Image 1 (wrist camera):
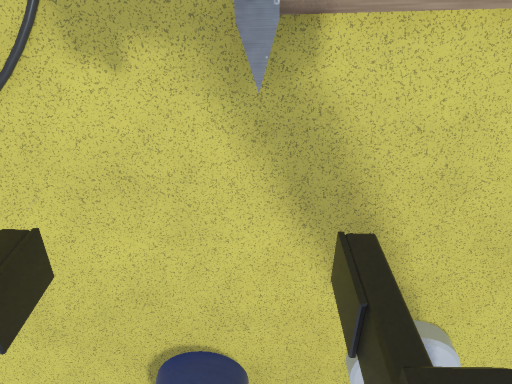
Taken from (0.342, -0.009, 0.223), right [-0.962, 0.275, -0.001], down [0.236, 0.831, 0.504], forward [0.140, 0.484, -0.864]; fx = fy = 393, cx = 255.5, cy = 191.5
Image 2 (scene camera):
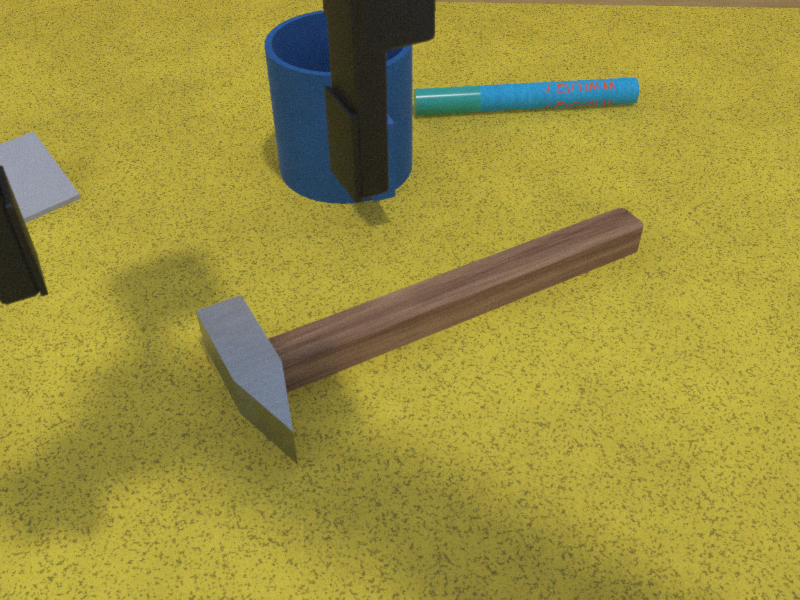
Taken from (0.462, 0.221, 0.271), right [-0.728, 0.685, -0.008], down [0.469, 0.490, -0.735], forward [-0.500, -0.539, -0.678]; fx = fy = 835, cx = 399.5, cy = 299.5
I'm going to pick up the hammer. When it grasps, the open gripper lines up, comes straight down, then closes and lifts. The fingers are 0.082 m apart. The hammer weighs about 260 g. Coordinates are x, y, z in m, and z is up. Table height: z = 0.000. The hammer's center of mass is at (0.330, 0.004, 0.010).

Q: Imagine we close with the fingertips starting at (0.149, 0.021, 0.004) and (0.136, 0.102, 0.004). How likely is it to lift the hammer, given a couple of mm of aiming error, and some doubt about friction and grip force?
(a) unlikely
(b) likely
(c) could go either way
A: a
